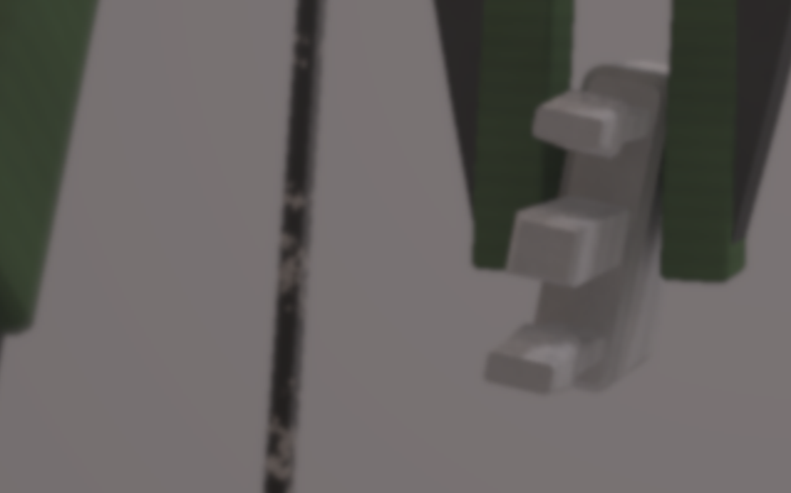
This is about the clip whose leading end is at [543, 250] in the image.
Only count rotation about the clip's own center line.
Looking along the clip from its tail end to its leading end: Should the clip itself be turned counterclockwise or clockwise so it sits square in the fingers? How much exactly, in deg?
Clockwise, 9°
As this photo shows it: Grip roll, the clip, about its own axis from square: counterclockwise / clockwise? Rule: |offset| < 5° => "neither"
Clockwise
